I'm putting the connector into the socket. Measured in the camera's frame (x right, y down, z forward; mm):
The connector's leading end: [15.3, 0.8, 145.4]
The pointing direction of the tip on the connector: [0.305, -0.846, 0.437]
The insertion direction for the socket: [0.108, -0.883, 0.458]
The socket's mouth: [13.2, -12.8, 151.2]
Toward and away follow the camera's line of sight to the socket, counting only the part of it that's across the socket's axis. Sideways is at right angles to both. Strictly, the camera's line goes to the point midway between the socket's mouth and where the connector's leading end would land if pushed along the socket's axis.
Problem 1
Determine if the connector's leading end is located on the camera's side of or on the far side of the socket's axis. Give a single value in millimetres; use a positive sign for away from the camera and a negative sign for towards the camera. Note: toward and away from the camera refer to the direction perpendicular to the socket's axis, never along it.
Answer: 1.3

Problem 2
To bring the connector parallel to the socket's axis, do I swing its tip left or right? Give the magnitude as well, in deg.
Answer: 12 degrees left

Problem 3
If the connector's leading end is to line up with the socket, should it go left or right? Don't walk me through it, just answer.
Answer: Left
